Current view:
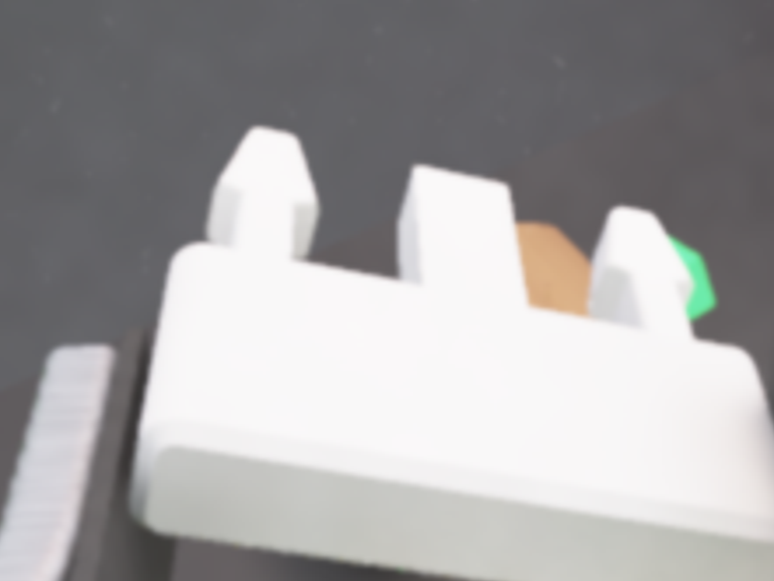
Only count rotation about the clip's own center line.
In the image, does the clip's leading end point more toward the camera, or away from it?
away
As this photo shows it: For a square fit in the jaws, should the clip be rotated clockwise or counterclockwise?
counterclockwise
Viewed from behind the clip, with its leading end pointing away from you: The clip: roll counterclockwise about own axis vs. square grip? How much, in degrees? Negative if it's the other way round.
-17
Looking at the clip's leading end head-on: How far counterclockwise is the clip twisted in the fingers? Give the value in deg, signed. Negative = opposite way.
+17
